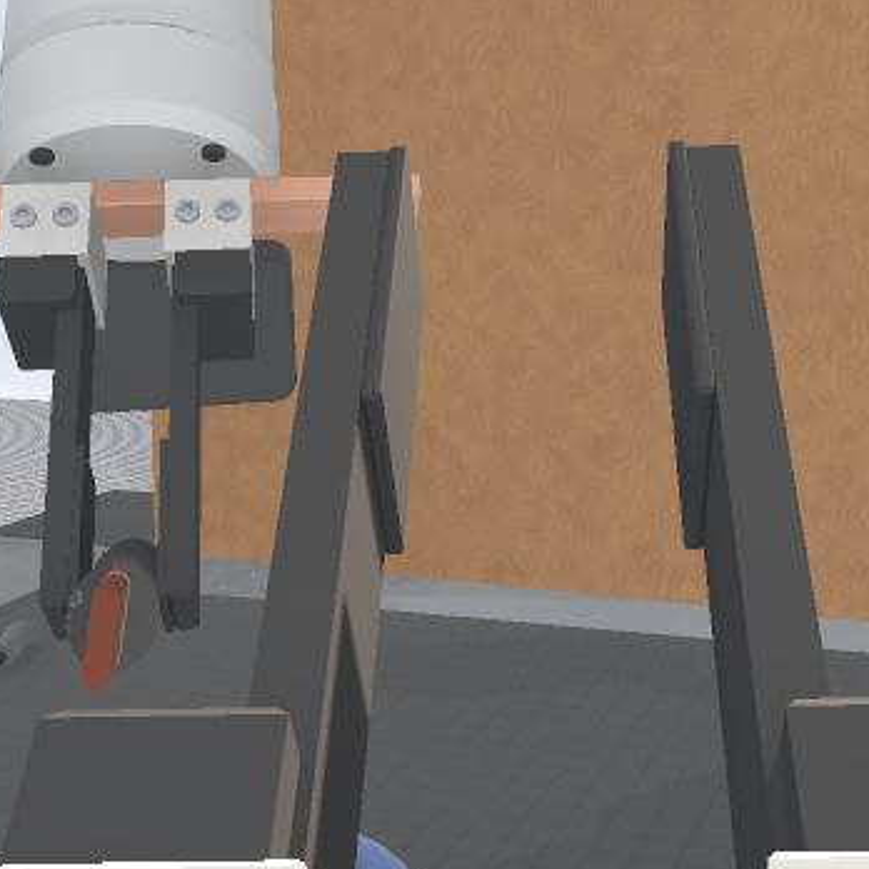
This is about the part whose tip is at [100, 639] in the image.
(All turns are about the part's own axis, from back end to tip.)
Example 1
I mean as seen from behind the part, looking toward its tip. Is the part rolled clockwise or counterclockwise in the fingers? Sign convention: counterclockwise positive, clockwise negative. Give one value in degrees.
9
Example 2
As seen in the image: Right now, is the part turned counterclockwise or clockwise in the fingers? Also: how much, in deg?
9° clockwise
